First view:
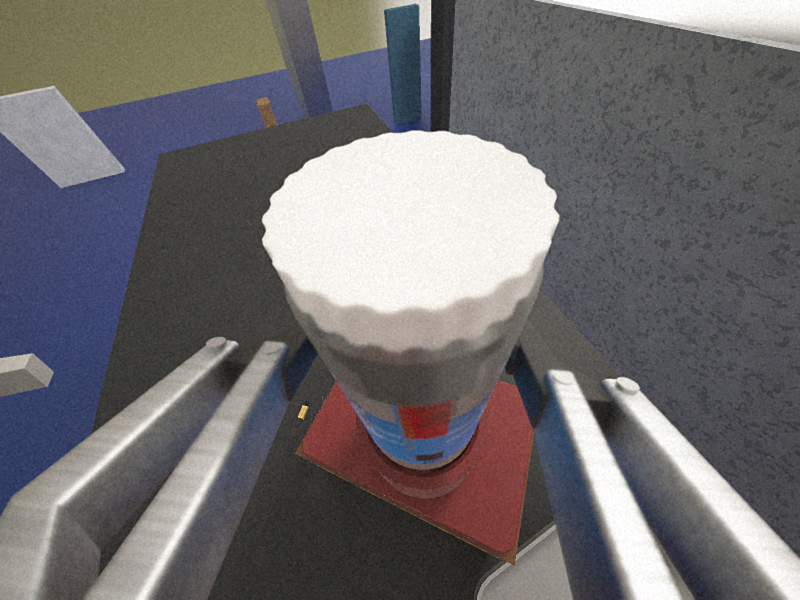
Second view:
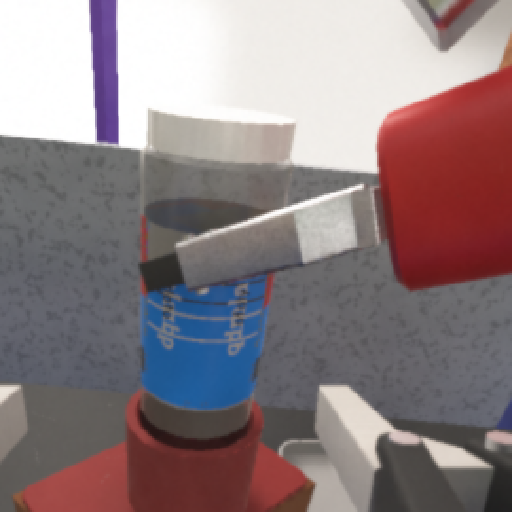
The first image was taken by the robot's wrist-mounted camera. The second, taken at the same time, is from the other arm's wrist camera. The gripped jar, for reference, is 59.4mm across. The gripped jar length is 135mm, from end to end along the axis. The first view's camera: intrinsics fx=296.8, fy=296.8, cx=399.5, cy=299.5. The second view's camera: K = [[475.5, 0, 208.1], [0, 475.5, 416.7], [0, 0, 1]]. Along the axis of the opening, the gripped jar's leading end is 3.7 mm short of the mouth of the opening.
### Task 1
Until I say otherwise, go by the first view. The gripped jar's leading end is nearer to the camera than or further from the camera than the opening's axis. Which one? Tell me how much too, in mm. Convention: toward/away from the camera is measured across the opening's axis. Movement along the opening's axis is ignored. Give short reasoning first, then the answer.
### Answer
The first view: lower end at (420, 409), opening at (421, 411)
The second view: lower end at (196, 406), opening at (195, 411)
Let g be the gap along the axis, d the offset away from the first view's camera, and s the offset to the right in the first view
s ≈ -0.1 mm
In the first view it looks 0.8 mm out along the axis: 0.29 g + 0.96 d = 0.8
In the second view it looks 2.9 mm out along the axis: 0.81 g + 0.21 d + 0.55 s = 2.9
Solving: g = 3.7 mm, d = -0.3 mm
So: 0.3 mm nearer
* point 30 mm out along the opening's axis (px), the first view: (419, 392)
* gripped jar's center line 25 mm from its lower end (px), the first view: (419, 393)
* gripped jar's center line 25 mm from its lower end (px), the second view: (199, 367)
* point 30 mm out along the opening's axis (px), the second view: (199, 364)
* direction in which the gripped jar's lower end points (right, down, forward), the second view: [-0.09, 0.80, 0.60]
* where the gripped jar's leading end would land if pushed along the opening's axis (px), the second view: (195, 412)
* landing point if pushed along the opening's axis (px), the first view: (421, 411)

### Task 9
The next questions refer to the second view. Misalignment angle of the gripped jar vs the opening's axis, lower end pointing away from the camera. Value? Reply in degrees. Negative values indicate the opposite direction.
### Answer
0
